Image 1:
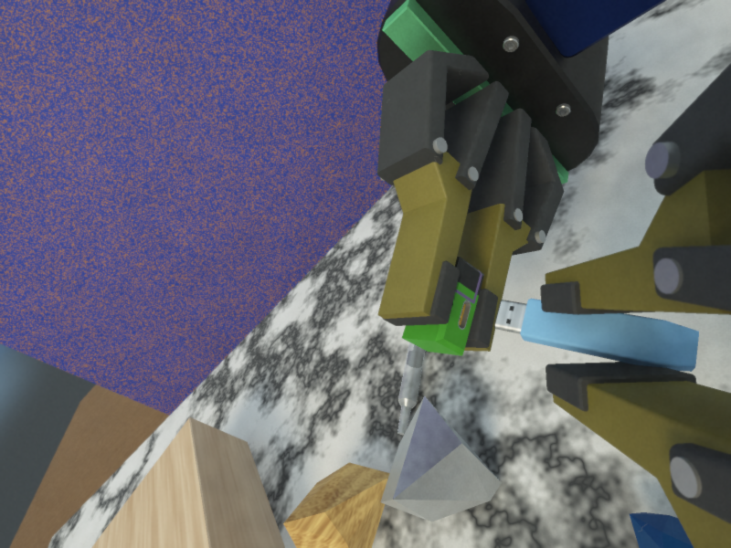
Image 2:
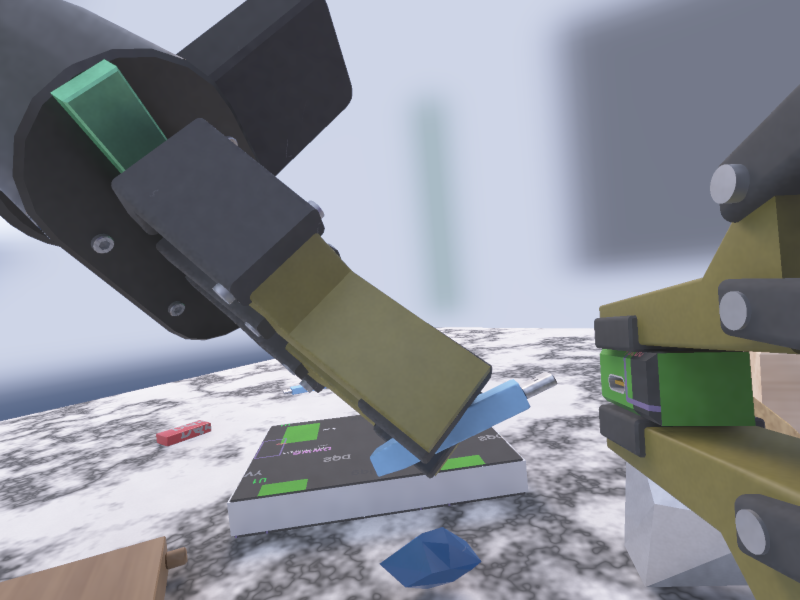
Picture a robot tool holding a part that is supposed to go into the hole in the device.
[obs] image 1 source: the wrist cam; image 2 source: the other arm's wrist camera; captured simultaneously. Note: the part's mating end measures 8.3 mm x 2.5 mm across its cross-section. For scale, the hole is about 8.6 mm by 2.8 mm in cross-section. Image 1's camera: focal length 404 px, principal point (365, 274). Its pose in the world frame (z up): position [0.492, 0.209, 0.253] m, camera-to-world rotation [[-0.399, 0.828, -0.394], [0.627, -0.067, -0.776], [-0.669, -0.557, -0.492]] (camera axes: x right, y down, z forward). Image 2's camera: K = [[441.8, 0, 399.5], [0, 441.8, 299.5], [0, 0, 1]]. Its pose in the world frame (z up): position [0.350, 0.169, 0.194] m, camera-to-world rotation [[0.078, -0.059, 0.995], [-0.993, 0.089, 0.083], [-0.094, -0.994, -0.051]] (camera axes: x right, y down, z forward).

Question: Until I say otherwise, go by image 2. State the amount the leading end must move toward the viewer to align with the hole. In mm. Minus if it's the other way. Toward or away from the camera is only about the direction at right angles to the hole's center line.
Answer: 0.0

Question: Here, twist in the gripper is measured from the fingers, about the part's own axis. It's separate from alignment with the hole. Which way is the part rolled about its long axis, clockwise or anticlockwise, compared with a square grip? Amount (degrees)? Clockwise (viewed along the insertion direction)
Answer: Clockwise, 22 degrees

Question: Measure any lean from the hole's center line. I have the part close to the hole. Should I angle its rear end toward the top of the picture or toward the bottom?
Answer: Top

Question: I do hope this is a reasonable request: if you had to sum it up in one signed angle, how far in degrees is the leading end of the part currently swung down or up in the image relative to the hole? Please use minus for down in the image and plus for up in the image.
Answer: +25°

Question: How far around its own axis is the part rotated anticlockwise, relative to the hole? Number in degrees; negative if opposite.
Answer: 1
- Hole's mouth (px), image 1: (464, 314)
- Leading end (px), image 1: (498, 314)
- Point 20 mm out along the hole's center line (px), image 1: (525, 315)
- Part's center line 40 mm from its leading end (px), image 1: (685, 349)
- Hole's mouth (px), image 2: (616, 383)
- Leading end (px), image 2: (552, 377)
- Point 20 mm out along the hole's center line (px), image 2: (517, 384)
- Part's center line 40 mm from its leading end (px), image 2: (384, 458)
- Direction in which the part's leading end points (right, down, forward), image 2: [0.88, -0.46, -0.09]
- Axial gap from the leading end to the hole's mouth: 12.8 mm
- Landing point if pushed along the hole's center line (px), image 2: (615, 376)
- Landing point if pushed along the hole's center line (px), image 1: (461, 313)
